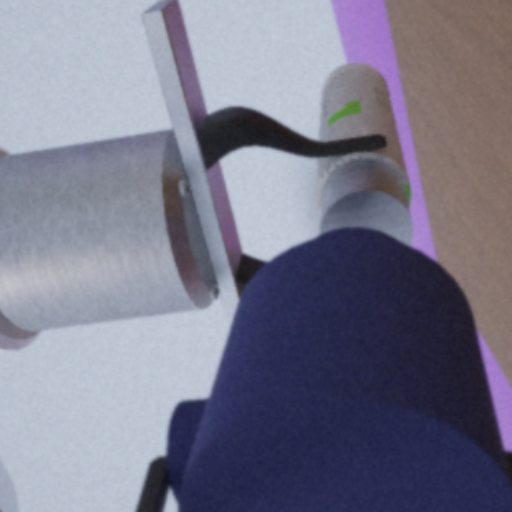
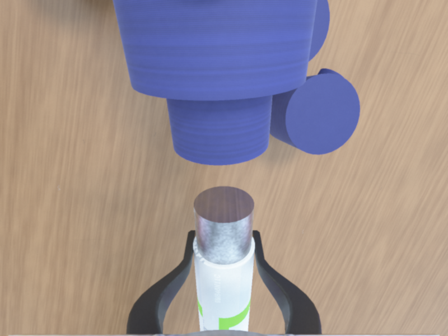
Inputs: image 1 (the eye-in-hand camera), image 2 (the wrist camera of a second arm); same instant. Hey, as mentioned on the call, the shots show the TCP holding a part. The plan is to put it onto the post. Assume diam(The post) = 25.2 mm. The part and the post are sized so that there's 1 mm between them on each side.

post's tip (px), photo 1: [366, 233]
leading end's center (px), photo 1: [354, 288]
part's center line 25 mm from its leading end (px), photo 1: [352, 352]
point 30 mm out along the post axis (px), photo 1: [371, 293]
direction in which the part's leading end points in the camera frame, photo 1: [0.07, -0.47, 0.88]
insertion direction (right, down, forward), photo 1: [0.02, -0.49, 0.87]
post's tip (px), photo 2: [224, 202]
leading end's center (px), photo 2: [220, 142]
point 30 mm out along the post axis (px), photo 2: [224, 134]
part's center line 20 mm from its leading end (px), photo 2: [218, 82]
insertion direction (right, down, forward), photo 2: [0.00, 0.88, 0.48]
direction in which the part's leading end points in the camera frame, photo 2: [0.03, 0.86, 0.52]
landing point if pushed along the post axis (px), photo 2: [221, 208]
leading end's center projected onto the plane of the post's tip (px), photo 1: [352, 232]
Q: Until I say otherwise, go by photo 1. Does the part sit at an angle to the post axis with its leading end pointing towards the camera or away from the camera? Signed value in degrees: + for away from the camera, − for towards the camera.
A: 1
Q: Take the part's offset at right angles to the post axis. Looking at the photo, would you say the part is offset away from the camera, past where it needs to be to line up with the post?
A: No
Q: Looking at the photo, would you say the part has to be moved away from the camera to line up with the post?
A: Yes
